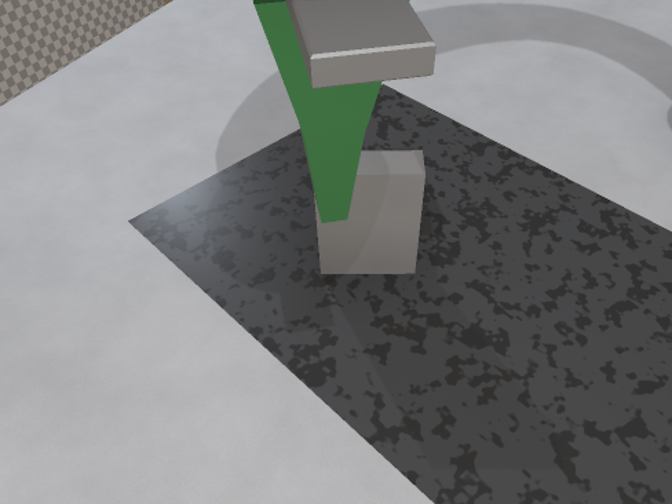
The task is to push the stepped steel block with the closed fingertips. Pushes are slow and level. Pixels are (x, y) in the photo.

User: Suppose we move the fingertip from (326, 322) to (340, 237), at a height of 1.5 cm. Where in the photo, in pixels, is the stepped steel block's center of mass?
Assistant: (367, 211)

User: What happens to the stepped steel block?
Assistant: It slides, and turns clockwise by about 20° (seen from above).
